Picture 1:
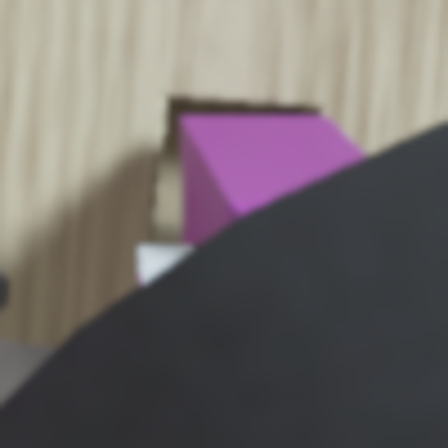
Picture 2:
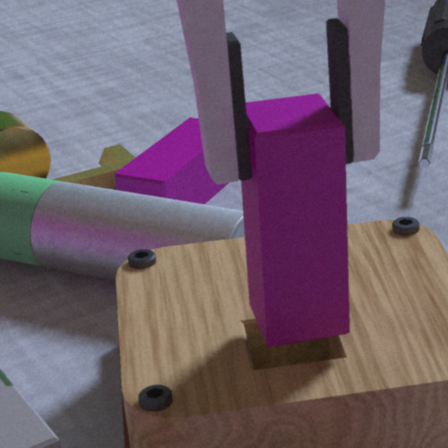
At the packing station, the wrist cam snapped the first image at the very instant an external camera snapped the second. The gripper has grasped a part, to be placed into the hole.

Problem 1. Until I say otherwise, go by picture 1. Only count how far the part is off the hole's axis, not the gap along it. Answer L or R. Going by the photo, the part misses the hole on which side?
R

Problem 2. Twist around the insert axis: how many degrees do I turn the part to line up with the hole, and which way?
4.9°, clockwise

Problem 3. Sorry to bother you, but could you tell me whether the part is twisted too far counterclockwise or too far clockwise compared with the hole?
Counterclockwise

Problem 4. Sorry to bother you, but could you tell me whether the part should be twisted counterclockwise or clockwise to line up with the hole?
Clockwise
